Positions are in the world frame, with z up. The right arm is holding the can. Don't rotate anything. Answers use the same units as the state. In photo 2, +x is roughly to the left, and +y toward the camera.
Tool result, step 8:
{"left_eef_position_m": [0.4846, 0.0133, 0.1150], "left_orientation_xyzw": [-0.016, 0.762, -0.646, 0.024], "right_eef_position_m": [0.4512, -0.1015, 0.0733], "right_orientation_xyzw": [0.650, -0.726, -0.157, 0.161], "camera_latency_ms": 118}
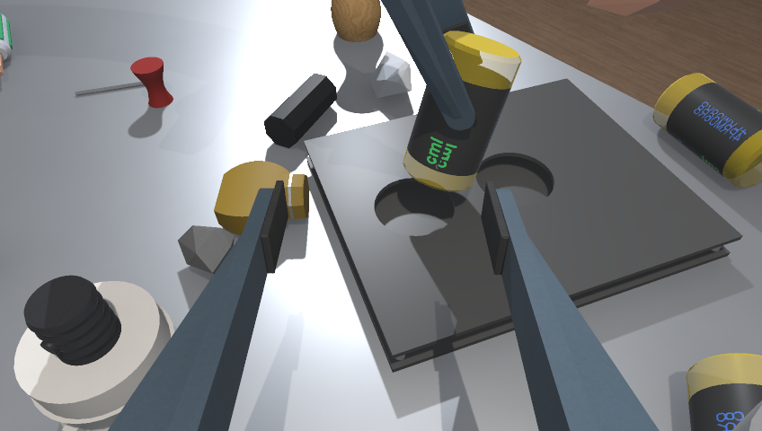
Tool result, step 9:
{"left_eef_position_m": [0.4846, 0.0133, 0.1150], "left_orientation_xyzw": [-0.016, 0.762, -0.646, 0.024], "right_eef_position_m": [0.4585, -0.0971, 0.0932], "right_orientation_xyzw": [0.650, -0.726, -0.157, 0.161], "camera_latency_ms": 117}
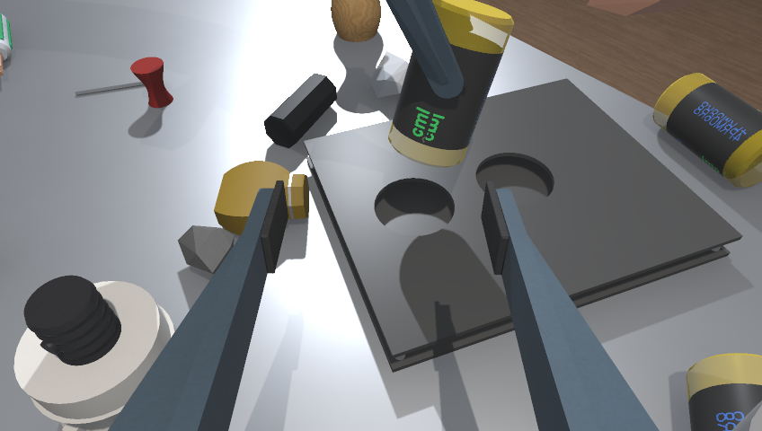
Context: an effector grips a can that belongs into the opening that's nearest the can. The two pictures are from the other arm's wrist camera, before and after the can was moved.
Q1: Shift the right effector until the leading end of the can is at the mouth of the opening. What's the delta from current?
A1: [0.0041, 0.0035, -0.0359]

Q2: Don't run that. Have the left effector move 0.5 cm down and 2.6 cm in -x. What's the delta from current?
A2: [-0.0260, 0.0000, -0.0050]

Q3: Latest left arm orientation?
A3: [-0.016, 0.762, -0.646, 0.024]
